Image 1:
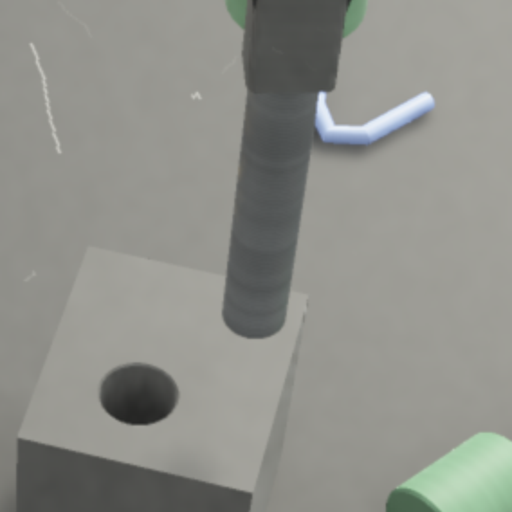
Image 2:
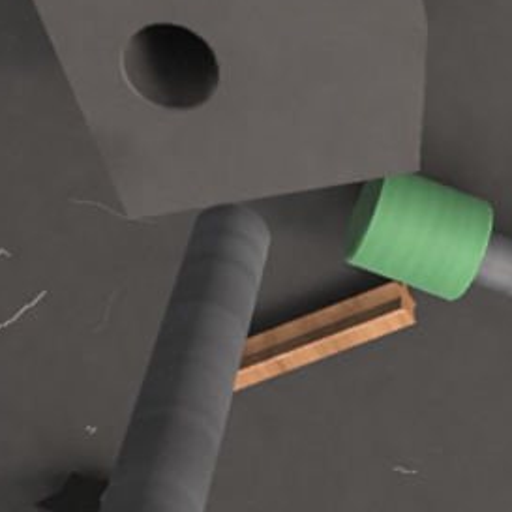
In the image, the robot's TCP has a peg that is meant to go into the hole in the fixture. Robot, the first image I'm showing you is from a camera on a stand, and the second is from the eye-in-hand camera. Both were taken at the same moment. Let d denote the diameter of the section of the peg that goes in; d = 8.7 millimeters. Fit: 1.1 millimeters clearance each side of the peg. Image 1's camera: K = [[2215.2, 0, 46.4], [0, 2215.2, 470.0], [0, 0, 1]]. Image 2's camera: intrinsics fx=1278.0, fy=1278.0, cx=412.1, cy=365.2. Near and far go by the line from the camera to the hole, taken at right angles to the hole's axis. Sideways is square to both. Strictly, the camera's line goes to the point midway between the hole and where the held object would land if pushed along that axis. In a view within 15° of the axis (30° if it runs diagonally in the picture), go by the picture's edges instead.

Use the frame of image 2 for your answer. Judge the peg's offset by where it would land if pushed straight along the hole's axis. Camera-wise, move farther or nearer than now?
Nearer

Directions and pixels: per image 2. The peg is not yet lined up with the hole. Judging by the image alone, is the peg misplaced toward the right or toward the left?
Toward the right

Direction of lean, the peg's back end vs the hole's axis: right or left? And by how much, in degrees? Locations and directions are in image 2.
Left, 1°

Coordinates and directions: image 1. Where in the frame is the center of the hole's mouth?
(138, 394)

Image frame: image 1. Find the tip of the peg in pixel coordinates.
(253, 317)

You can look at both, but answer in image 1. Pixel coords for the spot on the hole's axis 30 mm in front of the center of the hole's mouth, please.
(150, 247)

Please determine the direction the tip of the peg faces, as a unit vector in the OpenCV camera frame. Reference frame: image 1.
[-0.01, 0.59, 0.81]

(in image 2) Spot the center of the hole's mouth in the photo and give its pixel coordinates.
(169, 67)

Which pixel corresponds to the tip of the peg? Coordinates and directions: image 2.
(232, 232)

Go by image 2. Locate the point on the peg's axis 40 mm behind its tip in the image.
(158, 489)

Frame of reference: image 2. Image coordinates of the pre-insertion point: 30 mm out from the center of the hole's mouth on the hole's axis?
(115, 215)

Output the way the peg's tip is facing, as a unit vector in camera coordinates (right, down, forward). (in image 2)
[0.06, -0.66, 0.75]

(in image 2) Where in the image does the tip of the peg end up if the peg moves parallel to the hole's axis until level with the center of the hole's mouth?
(250, 161)

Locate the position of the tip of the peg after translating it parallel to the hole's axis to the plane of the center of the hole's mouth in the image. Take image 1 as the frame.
(243, 387)

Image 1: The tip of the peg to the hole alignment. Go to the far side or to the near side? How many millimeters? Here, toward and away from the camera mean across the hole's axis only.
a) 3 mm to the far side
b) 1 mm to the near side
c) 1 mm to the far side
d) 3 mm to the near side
d

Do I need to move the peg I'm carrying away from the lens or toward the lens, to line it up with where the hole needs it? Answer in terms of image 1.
I need to move it toward the lens.
